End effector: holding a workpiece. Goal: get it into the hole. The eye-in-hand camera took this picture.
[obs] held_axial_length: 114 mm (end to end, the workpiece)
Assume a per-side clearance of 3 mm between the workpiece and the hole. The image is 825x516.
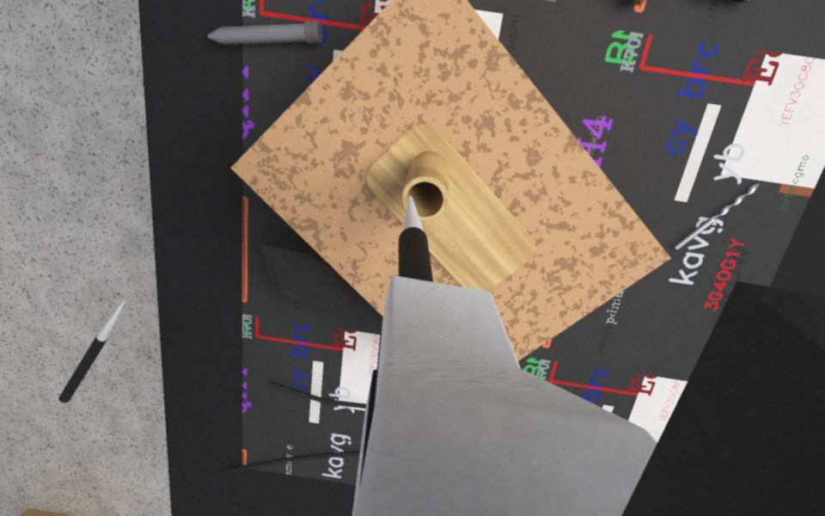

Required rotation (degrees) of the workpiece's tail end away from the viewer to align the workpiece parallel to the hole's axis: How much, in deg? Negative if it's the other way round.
1

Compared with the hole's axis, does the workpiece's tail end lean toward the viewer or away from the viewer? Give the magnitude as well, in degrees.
1° toward

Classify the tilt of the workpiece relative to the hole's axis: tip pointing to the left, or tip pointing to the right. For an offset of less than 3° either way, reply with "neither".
left
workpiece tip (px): [410, 197]
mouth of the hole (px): [424, 199]
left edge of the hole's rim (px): [406, 195]
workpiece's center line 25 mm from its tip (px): [411, 221]
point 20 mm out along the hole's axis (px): [421, 218]
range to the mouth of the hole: 18.4 cm
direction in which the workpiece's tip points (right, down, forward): [-0.02, -0.39, 0.92]
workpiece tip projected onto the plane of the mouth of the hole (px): [410, 195]
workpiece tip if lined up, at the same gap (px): [424, 202]
